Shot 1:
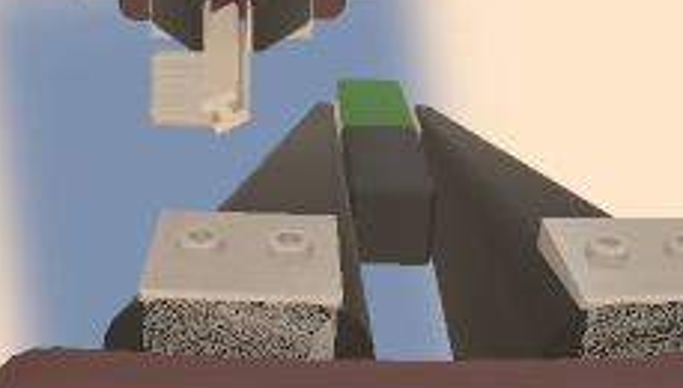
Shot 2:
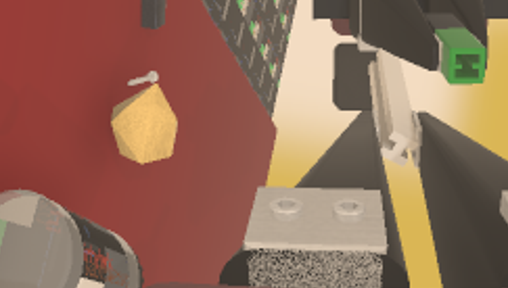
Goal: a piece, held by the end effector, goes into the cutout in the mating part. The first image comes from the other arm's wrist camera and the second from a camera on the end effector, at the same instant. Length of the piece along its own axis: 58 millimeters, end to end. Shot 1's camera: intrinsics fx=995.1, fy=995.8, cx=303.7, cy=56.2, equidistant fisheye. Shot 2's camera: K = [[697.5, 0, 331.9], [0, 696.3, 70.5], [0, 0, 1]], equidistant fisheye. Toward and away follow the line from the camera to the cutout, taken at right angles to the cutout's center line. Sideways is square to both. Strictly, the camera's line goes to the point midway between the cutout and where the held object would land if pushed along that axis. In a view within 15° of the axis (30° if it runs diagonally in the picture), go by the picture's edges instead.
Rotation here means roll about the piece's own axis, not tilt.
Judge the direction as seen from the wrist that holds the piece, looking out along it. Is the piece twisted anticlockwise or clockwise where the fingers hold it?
Clockwise

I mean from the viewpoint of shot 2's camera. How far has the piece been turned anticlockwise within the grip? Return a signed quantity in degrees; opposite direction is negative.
-28

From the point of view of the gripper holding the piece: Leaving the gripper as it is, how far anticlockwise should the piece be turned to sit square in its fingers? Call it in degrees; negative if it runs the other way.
28

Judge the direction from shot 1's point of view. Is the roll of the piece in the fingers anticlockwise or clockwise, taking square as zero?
Anticlockwise

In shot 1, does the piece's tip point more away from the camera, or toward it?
Toward
